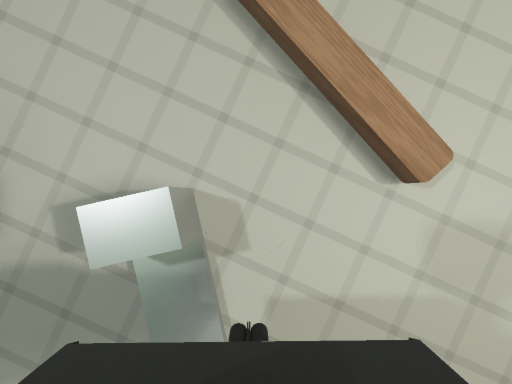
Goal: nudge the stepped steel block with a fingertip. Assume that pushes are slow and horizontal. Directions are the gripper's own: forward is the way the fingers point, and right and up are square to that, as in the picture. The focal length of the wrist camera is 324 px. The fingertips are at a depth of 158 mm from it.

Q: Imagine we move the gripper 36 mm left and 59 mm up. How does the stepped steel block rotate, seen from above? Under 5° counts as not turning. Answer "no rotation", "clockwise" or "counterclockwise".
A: counterclockwise
